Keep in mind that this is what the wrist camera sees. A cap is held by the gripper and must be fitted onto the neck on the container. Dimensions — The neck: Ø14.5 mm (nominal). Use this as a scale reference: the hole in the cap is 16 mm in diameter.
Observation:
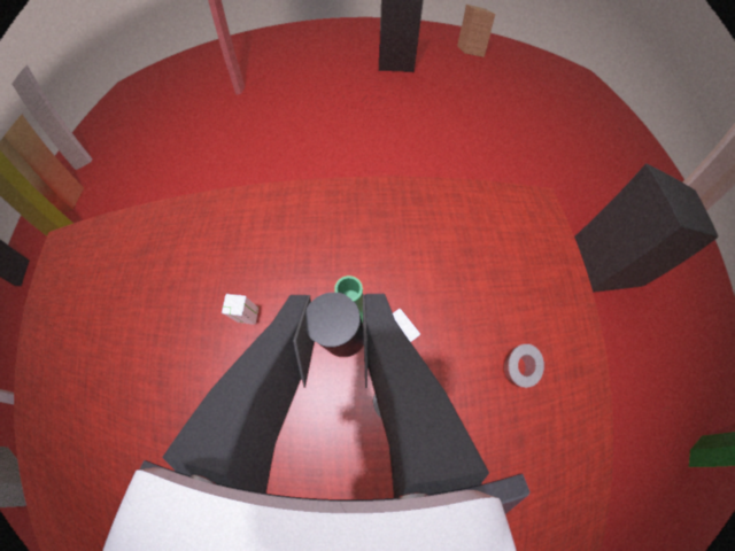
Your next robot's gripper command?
Tilt the cap's top 4 deg right and 2 deg towards the camera, pivoting on its bottom. Move the cap 0.0072 m right and 0.0245 m away from the camera. Then slide it straight on.
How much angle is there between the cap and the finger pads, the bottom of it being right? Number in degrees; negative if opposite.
5
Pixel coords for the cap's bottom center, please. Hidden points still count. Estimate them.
x=344, y=336
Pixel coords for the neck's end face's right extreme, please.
x=362, y=285
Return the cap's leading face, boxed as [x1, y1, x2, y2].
[322, 315, 365, 357]
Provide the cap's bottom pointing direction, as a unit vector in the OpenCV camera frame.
[0.07, 0.42, 0.91]
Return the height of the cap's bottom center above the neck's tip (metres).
0.0024
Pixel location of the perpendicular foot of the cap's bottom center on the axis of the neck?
x=348, y=286
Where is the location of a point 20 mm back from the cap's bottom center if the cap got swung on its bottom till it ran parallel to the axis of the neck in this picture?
x=340, y=327
